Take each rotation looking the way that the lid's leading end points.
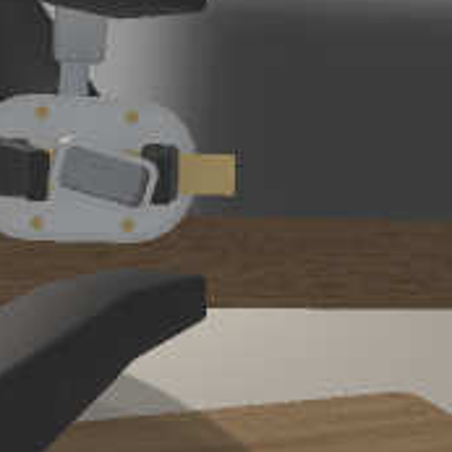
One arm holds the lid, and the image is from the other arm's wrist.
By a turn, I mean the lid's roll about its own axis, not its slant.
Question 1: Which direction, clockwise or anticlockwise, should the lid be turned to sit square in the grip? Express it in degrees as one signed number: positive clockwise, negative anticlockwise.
15
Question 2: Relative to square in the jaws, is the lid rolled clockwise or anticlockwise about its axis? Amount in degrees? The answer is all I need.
Anticlockwise, 15°
